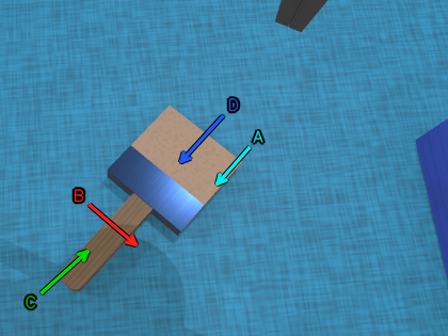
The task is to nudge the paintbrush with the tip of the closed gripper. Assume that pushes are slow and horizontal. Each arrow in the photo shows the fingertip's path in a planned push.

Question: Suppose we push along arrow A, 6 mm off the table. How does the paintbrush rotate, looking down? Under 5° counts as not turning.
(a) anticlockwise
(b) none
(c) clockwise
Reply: c
